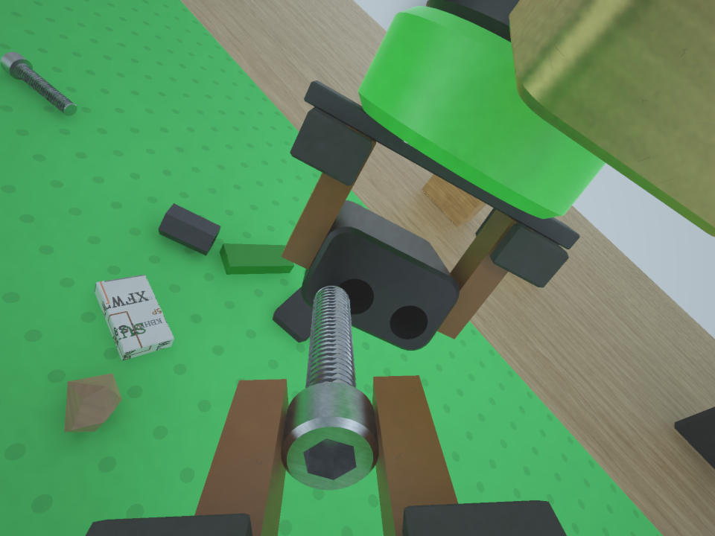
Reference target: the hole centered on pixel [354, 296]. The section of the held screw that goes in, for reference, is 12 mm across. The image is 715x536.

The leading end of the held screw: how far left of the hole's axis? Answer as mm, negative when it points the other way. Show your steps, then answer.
Tip at x=331, y=300, hole at x=354, y=296
Gap along the axis ≈ 0.4 mm
Pushed straight in, it lands at x=331, y=300
Its miss has a component of 22.6 px left
Scale that way ≈ 3.01 px/mm
Offset = 22.6 / 3.01 = 7.5 mm
Final answer: 7.5
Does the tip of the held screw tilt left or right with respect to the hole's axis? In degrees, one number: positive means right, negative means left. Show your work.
Tip at x=331, y=300
50 mm back along its center line: x=330, y=407
If it were straight, that would be at x=325, y=399
The difference has a component of 5.0 px right
At about 4.6 px/mm, that's 5.0 / 4.6 = 1.1 mm
Its back end leans asin(1.1 / 50) = 1° that way, so its tip points left
Final answer: -1
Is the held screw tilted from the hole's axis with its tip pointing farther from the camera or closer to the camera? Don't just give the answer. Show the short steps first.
If it were straight, the held screw would be seen about 25° from end-on
It's seen about 28° from end-on
Its back end leans 28 - 25 = 3° farther from the camera, so its tip points closer to the camera
Final answer: closer
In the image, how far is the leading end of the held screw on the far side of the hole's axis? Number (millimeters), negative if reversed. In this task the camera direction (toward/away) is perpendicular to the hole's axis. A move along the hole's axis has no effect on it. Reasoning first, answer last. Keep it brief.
Tip at x=331, y=300, hole at x=354, y=296
Gap along the axis ≈ 0.4 mm
Pushed straight in, it lands at x=331, y=300
Its miss has a component of 3.1 px farther from the camera
Scale that way ≈ 2.73 px/mm
Offset = 3.1 / 2.73 = 1.1 mm
Final answer: 1.1
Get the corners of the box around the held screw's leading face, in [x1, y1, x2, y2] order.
[314, 284, 348, 315]
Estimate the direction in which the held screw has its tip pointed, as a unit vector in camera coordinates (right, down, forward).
[-0.05, -0.39, 0.92]
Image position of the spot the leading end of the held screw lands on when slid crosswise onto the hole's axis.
x=354, y=297
